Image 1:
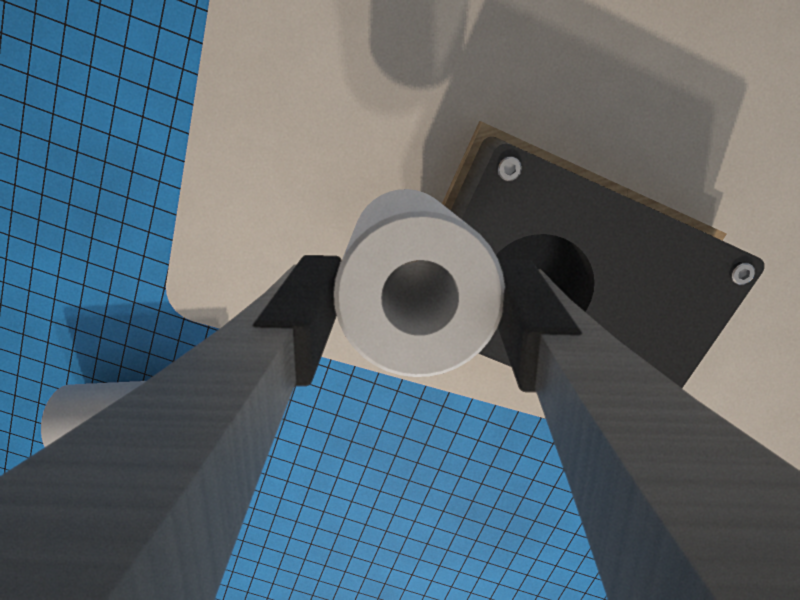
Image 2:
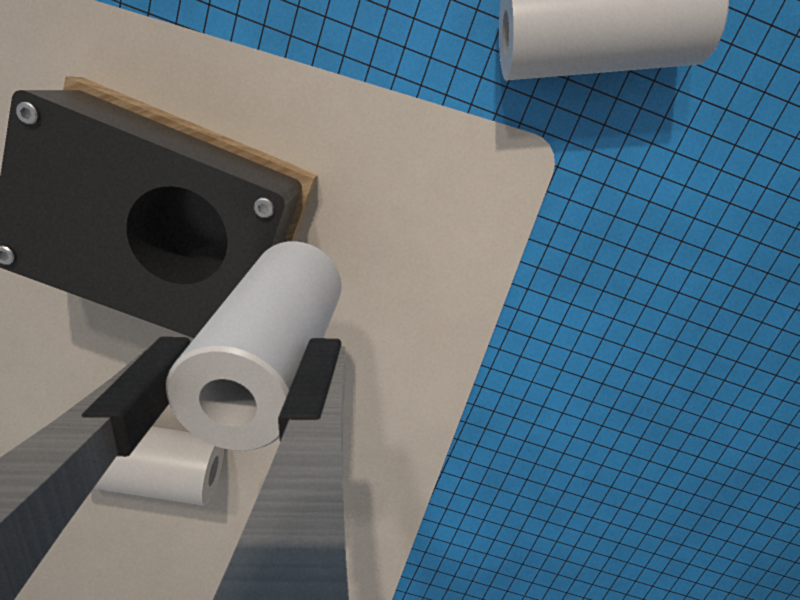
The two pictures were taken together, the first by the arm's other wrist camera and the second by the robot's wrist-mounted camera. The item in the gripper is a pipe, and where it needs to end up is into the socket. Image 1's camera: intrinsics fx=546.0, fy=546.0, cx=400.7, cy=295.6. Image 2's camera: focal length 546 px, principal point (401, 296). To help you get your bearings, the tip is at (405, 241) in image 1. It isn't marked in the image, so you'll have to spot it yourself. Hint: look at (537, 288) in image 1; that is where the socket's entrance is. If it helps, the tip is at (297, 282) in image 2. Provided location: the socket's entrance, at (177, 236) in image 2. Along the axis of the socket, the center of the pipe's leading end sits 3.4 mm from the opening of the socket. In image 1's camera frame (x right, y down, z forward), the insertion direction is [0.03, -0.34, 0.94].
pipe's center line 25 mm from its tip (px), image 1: (409, 258)
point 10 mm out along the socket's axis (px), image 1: (545, 301)
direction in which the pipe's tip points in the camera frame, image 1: [-0.03, -0.25, 0.97]
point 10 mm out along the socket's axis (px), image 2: (163, 245)
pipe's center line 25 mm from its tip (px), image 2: (275, 322)
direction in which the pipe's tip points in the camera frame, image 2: [0.08, -0.44, 0.89]
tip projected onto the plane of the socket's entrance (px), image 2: (299, 279)
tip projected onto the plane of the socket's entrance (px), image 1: (405, 238)
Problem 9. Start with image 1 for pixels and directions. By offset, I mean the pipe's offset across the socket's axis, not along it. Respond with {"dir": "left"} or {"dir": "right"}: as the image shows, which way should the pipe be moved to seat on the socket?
{"dir": "right"}
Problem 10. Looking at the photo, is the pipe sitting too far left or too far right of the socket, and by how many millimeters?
Too far left, 30.1 mm
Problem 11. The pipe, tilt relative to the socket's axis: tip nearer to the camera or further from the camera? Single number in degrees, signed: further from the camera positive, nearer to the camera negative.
+4
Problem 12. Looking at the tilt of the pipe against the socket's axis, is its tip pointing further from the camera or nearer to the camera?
further
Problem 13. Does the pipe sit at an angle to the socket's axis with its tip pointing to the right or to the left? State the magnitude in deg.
5° left
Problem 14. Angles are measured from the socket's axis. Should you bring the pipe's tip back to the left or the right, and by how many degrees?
The right, 5°
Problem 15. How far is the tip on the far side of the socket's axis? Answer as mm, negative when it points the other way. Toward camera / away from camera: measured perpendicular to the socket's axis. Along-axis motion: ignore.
-25.8
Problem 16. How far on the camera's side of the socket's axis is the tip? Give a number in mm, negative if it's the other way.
+25.8
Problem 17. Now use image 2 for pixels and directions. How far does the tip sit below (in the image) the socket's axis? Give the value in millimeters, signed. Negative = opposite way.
+13.7
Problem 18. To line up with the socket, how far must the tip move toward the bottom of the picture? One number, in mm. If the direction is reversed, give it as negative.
-13.7
